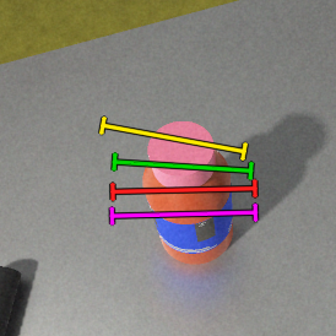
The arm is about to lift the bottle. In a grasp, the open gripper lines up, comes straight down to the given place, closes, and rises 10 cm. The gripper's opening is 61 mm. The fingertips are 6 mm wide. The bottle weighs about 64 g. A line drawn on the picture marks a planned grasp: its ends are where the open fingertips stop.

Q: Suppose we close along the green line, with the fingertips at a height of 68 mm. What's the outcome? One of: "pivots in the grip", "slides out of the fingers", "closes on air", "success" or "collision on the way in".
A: success
